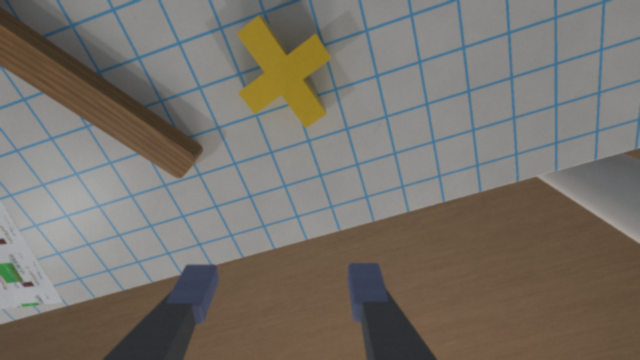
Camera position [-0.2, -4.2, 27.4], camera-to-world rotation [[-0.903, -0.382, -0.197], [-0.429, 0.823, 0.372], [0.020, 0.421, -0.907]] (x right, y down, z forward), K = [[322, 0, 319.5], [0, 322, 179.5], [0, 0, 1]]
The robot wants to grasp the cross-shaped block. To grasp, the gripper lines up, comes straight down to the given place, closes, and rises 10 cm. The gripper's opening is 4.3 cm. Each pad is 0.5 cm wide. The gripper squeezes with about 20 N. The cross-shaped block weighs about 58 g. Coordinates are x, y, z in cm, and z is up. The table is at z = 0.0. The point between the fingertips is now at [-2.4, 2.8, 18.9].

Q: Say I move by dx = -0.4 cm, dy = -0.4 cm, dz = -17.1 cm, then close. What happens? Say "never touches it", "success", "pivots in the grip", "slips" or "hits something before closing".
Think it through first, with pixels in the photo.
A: Open fingertips: [280, 127] and [333, 127]
Their height above the table: 1.8 cm
Way in: clear.
The fingers overlap it by 0.6 cm from their tips.
They meet a corner or a slope.
That's too steep for friction to hold.
Answer: slips
